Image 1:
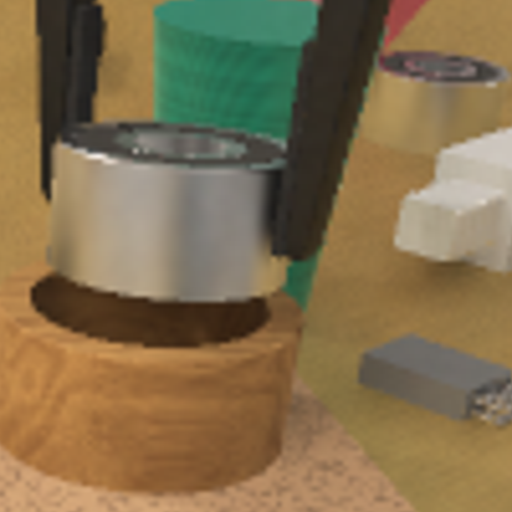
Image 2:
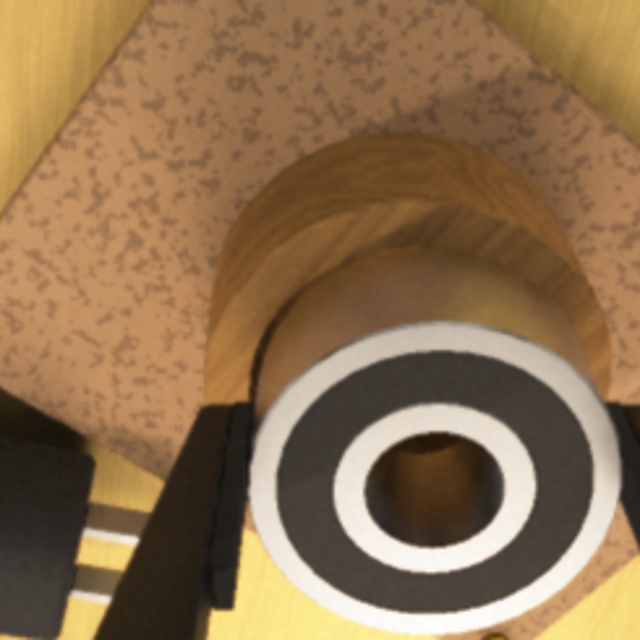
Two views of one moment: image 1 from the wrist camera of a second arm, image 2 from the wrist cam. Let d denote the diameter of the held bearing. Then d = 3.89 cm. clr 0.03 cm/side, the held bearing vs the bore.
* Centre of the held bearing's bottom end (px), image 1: (165, 267)
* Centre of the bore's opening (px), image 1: (149, 302)
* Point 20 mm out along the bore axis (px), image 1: (163, 176)
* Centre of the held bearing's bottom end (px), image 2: (421, 401)
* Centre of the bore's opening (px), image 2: (408, 391)
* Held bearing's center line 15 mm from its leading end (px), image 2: (431, 471)
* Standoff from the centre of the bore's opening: 5.4 mm
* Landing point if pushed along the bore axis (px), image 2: (417, 376)
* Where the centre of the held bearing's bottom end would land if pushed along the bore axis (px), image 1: (161, 300)
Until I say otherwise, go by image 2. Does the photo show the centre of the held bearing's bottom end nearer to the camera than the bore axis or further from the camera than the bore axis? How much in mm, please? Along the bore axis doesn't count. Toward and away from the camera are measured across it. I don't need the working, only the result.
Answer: Nearer, 1.9 mm
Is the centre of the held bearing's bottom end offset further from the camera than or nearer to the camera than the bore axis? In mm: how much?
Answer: Nearer, 1.9 mm
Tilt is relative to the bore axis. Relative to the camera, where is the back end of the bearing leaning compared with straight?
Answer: Toward the camera
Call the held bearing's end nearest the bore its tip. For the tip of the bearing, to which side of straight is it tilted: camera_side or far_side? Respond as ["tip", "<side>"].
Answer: ["tip", "far_side"]
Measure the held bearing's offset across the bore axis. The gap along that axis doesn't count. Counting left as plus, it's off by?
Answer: -1.4 mm
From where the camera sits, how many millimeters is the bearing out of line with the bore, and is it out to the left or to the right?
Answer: 1.4 mm, to the right
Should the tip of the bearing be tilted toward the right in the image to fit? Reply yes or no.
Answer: no
